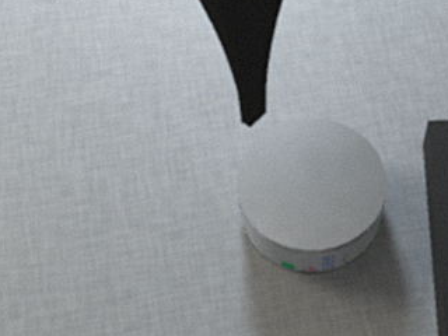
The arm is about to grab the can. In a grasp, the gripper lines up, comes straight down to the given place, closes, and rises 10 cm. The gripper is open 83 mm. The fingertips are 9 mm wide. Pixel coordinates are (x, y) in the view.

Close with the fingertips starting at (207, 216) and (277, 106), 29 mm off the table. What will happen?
A finger catches its edge, and pushes it aside.
